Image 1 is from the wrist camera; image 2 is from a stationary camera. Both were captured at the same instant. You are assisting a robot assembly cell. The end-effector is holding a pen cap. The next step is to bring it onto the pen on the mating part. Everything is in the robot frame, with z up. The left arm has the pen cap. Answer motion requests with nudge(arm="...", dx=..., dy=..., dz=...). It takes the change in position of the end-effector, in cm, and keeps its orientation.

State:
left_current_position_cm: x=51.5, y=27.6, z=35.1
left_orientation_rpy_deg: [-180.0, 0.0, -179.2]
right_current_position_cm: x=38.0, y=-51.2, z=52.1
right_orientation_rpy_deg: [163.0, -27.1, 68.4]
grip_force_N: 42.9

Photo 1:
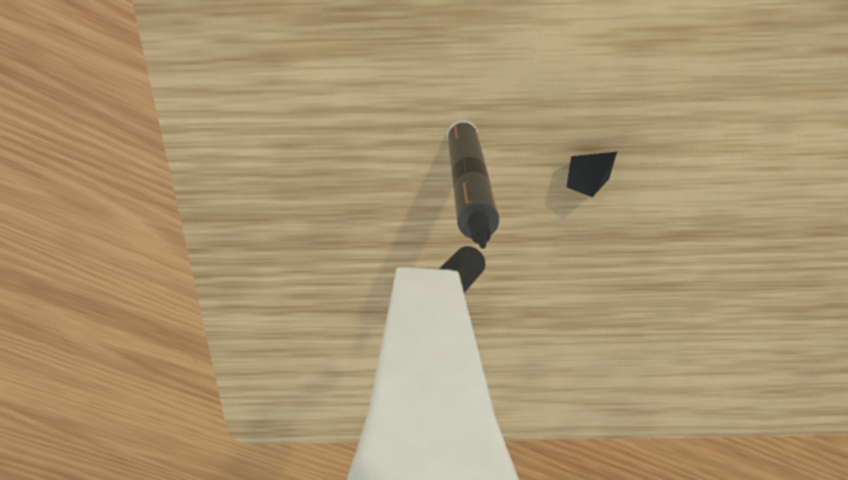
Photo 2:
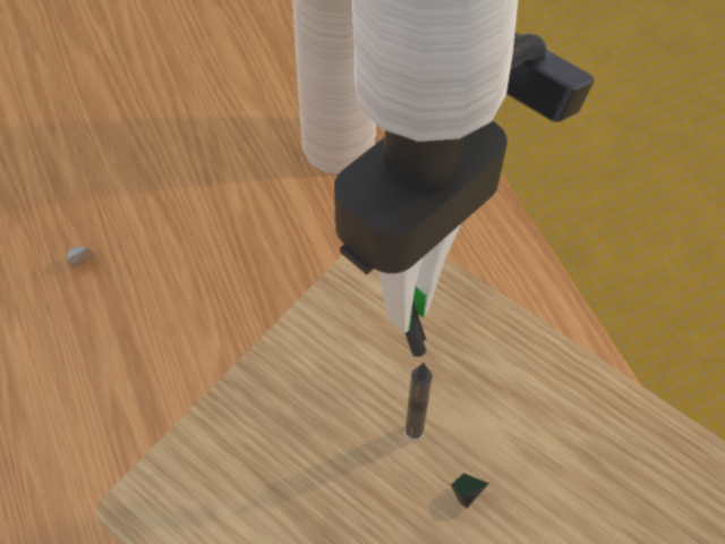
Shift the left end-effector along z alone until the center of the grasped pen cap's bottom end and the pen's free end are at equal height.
nudge(arm="left", dx=0.0, dy=0.0, dz=-1.1)
